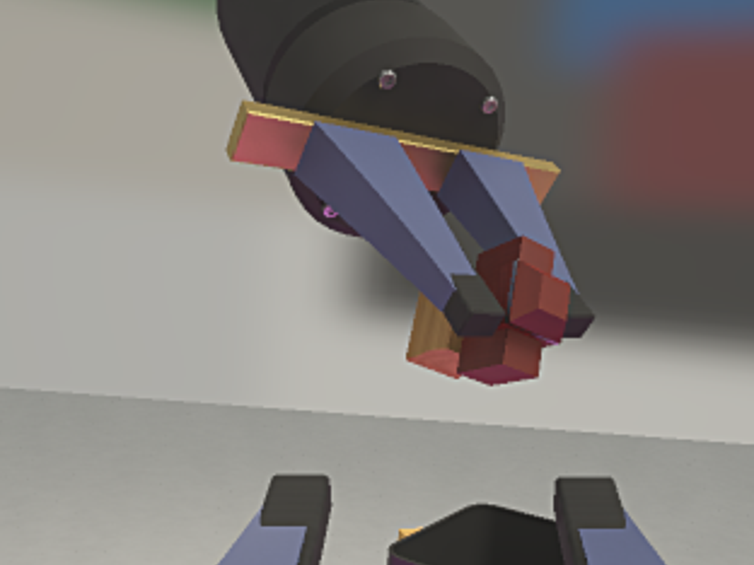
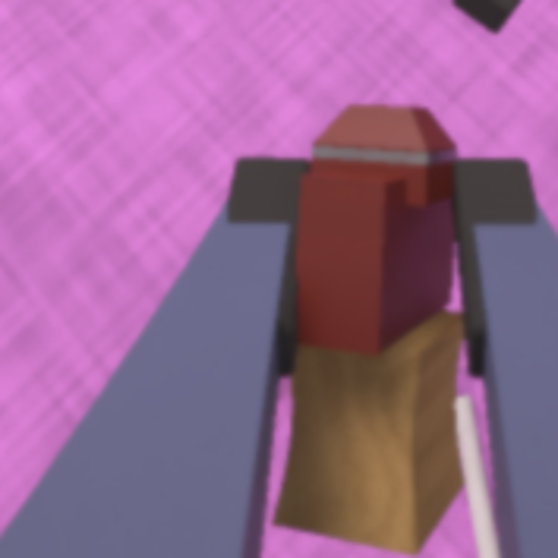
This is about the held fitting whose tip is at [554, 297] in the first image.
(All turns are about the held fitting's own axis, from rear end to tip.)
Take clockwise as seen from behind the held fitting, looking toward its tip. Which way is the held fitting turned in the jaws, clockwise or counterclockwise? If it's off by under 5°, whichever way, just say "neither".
counterclockwise
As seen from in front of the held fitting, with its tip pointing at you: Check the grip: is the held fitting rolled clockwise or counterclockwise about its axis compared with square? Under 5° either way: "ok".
clockwise
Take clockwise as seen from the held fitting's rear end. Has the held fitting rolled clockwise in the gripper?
no
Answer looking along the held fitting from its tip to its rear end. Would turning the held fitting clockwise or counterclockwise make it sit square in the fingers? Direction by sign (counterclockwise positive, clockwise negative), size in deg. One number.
19
